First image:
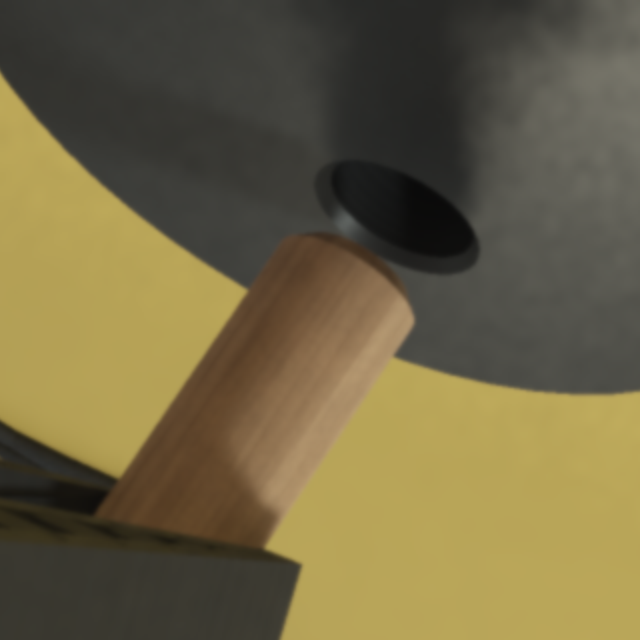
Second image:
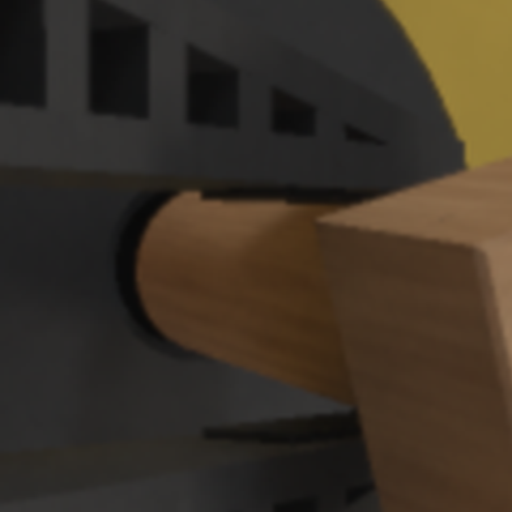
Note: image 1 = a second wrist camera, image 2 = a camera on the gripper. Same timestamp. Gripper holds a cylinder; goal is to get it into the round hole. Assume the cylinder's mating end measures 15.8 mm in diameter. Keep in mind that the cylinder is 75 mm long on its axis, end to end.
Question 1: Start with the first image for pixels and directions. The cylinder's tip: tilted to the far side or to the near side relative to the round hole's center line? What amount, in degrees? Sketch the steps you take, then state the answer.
If it were straight, the cylinder would be seen about 66° from end-on
It's seen about 69° from end-on
Its tail end leans 69 - 66 = 3° to the far side, so its tip points to the near side
Answer: 3 degrees to the near side
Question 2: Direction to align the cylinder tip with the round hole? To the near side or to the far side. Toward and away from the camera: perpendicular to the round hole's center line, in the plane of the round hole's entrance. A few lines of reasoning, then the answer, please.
The first image: tip at (356,269), round hole at (395,219)
The second image: tip at (208,266), round hole at (196,266)
Let g be the gap along the axis, d the offset away from the first image's camera, and s the offset to the right in the first image
s ≈ -0.9 mm
In the first image it looks 6.0 mm out along the axis: 0.9 g + 0.45 d = 6.0
In the second image it looks 1.1 mm out along the axis: 0.37 g + 0.79 d + 0.49 s = 1.1
Solving: g = 7.4 mm, d = -1.5 mm
Answer: far side
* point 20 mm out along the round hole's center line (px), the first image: (302,382)
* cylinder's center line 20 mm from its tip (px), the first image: (247,430)
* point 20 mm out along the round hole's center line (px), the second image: (279,267)
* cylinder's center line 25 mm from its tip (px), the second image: (322,294)
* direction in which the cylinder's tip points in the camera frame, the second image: [-0.42, -0.14, 0.90]
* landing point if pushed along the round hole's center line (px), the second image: (180,266)
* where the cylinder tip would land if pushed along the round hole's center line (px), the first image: (390,209)
